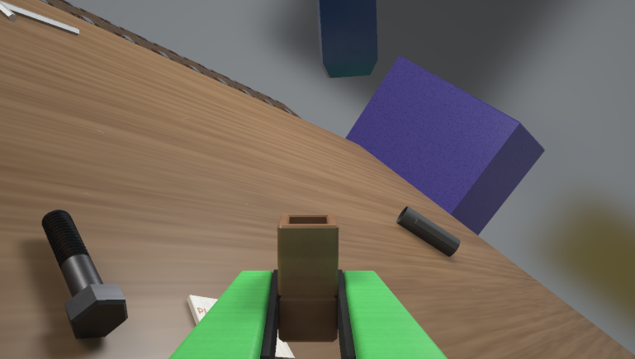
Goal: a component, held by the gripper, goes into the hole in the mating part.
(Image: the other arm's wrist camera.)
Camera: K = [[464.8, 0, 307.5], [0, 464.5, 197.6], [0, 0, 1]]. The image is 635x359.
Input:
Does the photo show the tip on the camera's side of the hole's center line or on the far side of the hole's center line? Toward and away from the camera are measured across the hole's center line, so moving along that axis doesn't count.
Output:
Camera's side
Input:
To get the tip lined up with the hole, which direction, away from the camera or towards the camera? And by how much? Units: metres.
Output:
0.0240 m away
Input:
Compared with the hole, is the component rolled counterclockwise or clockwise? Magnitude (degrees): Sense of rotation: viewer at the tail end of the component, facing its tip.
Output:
1° counterclockwise
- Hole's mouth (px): (308, 219)
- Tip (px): (348, 76)
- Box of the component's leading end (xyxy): [328, 75, 370, 78]
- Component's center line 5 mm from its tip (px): (346, 39)
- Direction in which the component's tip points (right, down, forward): [0.07, 0.97, 0.25]
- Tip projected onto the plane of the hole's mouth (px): (345, 254)
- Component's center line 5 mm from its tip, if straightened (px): (348, 39)
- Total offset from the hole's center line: 0.0248 m
